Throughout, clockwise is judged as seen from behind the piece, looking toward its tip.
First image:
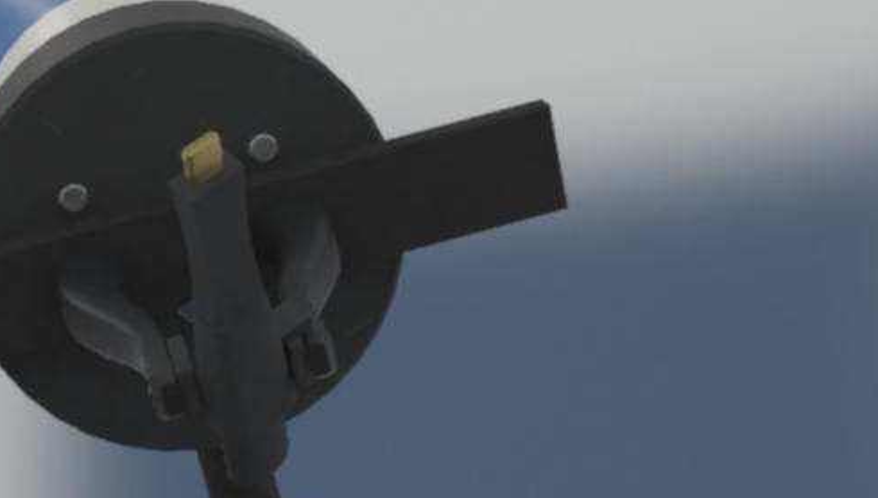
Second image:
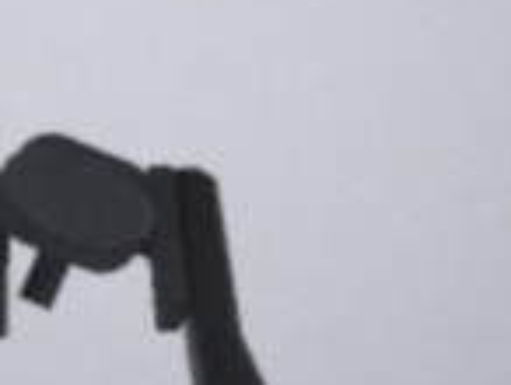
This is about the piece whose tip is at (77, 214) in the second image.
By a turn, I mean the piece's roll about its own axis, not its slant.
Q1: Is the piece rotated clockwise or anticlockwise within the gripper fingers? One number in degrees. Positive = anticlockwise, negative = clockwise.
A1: -25

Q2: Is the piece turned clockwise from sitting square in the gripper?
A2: Yes

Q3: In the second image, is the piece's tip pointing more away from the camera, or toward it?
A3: Away
